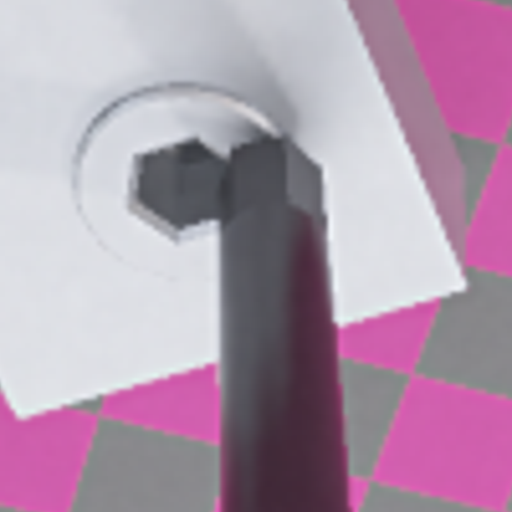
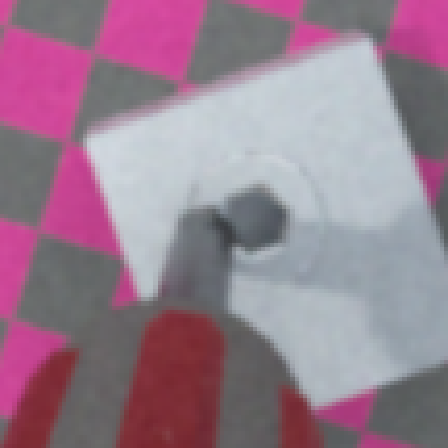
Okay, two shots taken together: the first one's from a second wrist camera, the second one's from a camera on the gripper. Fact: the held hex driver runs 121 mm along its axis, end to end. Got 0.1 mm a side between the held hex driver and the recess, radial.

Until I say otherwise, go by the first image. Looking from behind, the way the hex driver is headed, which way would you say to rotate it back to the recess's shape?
Counterclockwise.
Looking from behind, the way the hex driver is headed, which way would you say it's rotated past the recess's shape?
Clockwise.
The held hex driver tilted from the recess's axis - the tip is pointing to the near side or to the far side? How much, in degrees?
6 deg to the far side
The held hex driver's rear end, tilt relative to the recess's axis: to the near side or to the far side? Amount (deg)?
6 deg to the near side
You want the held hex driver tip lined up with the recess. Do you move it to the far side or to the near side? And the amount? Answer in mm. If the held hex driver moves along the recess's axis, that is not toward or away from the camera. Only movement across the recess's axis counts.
1.8 mm to the far side
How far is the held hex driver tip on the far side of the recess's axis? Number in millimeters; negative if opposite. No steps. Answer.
-1.8
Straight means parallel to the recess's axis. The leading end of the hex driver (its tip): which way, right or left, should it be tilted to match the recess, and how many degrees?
Right, 3°
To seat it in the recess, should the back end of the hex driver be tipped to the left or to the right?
left
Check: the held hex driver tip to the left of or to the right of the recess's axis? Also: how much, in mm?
5.3 mm right
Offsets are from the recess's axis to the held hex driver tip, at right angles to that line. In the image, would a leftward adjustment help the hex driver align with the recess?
Yes
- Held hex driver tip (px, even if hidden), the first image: (269, 178)
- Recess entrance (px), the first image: (186, 190)
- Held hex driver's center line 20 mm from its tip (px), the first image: (277, 334)
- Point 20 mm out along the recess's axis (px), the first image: (167, 374)
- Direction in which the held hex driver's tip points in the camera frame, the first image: [-0.06, -0.50, 0.86]
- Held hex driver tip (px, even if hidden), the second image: (203, 234)
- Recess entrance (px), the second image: (254, 222)
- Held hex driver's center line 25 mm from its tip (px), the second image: (192, 301)
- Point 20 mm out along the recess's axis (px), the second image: (263, 253)
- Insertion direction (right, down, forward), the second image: [0.01, 0.01, 1.00]
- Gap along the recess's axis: 0.5 mm
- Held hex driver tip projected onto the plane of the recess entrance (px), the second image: (203, 234)
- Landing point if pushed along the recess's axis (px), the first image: (270, 174)
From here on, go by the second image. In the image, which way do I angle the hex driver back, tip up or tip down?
Tip down
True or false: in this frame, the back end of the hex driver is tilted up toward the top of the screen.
False
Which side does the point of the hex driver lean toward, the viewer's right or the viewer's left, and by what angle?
The viewer's right, 3°
